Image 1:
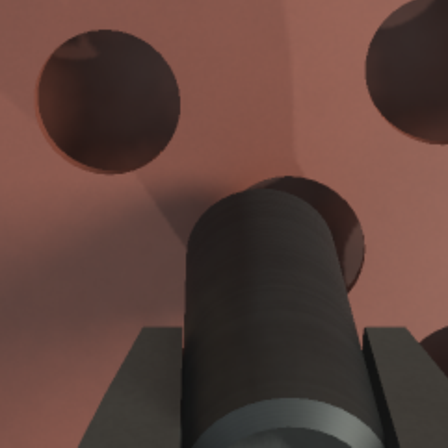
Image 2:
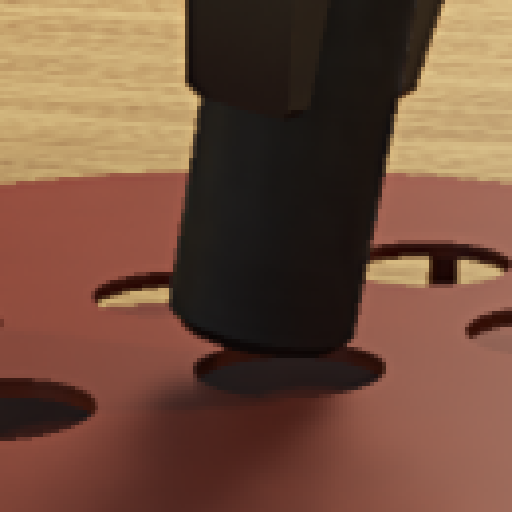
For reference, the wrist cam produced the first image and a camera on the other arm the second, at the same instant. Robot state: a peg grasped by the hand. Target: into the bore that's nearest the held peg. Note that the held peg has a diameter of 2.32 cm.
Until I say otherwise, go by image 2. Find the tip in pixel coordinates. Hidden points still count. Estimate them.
[259, 333]
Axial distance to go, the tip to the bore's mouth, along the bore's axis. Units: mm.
5.5 mm
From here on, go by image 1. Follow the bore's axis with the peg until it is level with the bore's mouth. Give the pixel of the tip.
[260, 237]
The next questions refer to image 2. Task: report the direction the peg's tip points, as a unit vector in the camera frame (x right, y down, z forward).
[-0.17, 0.89, 0.42]
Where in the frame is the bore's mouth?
[289, 368]
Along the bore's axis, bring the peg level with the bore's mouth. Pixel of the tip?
[260, 376]
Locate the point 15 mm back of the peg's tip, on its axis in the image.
[279, 212]
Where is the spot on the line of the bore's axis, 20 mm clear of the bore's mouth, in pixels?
[288, 208]
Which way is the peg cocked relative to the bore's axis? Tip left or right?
left
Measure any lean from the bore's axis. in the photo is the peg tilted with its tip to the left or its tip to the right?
left
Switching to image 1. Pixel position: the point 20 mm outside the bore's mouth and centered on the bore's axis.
[289, 298]
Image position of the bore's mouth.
[290, 247]
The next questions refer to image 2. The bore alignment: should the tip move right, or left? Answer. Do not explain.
right
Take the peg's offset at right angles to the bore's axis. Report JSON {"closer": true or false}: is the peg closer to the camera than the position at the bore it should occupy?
{"closer": true}
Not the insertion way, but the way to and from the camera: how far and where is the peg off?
3.4 mm too close to the camera
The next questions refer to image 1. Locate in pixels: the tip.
[259, 249]
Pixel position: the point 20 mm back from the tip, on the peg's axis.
[268, 322]
